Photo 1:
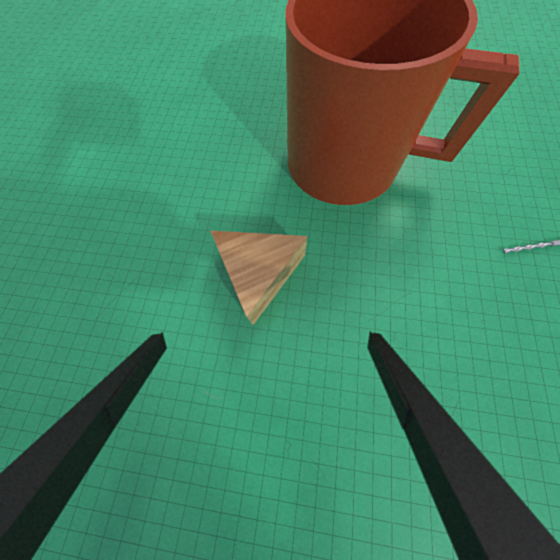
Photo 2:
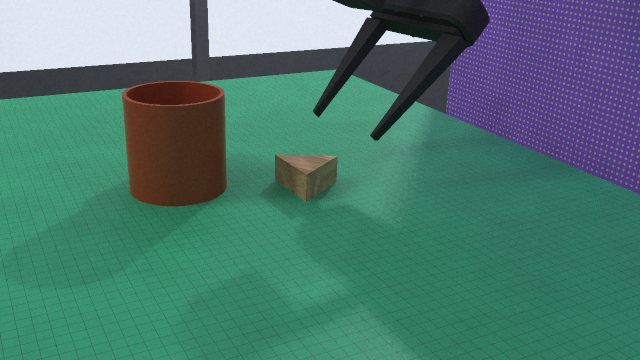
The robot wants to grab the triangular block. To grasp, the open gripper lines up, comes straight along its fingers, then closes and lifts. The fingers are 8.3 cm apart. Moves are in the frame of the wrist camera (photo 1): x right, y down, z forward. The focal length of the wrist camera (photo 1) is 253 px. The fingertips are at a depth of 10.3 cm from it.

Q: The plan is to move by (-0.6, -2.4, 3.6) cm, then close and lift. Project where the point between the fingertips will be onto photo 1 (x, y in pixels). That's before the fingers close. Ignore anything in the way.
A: (259, 280)

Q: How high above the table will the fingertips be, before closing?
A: 2.3 cm

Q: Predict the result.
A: It slips out of the fingers as they lift.
